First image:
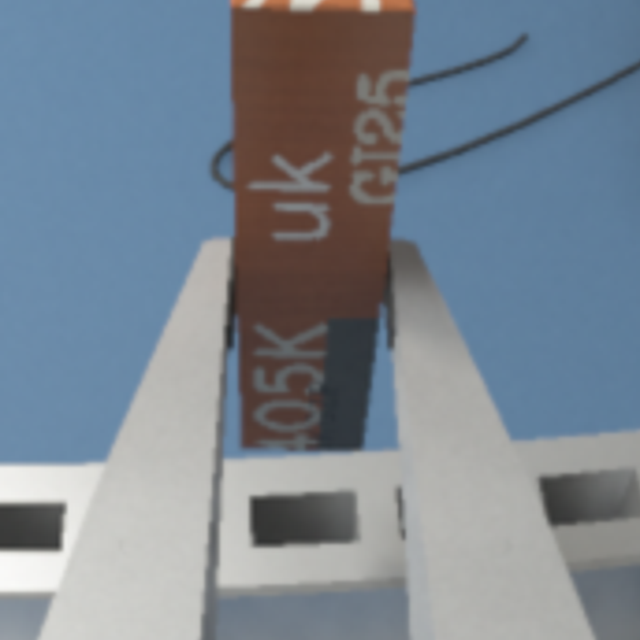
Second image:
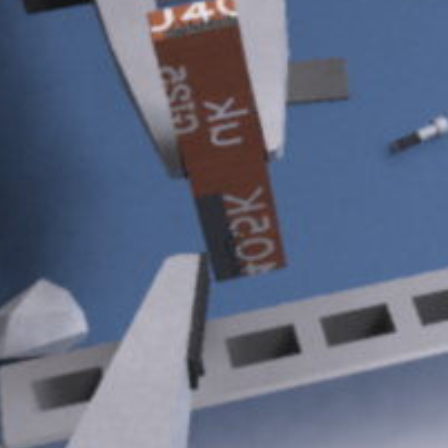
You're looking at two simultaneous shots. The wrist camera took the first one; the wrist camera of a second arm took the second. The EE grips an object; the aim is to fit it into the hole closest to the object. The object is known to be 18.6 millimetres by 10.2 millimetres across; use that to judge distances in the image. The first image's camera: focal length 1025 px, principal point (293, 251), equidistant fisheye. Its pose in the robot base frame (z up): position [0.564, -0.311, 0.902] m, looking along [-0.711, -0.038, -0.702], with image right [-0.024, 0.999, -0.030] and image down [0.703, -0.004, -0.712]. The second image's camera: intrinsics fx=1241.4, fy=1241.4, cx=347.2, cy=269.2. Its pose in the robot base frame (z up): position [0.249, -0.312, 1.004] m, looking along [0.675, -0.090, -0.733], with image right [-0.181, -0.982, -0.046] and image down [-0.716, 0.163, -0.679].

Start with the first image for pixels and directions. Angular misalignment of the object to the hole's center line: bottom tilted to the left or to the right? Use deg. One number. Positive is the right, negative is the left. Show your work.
Bottom at (301, 425)
50 mm back along its center line: (313, 180)
If it were straight, that would be at (291, 180)
The difference has a component of 21.9 px to the right
At about 8.37 px/mm, that's 21.9 / 8.37 = 2.6 mm
Its tail end leans asin(2.6 / 50) = 3° that way, so its bottom points to the left
Answer: -3

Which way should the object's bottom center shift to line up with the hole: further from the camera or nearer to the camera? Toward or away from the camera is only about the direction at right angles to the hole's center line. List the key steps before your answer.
The first image: bottom at (301, 425), hole at (304, 518)
The second image: bottom at (248, 261), hole at (263, 346)
Let g be the gap along the axis, d the offset away from the first image's camera, and s the offset to the right in the first image
s ≈ 0.3 mm
In the first image it looks 14.7 mm out along the axis: 0.51 g + 0.86 d = 14.7
In the second image it looks 22.0 mm out along the axis: 0.64 g - 0.77 d - 0.06 s = 22.0
Solving: g = 32.1 mm, d = -1.9 mm
Answer: Further

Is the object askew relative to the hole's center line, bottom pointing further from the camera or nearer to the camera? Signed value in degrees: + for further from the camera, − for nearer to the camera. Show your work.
If it were straight, the object would be seen about 36° from end-on
It's seen about 36° from end-on
Its tail end leans 36 - 36 = 0°
Answer: 0
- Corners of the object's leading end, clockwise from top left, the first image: (242, 398), (360, 399), (362, 452), (240, 451)
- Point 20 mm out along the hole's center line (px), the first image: (301, 458)
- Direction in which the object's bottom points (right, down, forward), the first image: [-0.02, 0.71, 0.70]
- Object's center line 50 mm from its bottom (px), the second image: (214, 114)
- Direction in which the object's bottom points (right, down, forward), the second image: [0.10, 0.67, 0.74]
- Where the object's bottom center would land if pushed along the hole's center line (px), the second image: (260, 341)
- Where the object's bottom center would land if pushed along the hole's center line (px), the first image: (306, 527)

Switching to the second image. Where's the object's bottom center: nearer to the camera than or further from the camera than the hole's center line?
Further

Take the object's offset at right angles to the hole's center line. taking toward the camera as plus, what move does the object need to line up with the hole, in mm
+1.8 mm
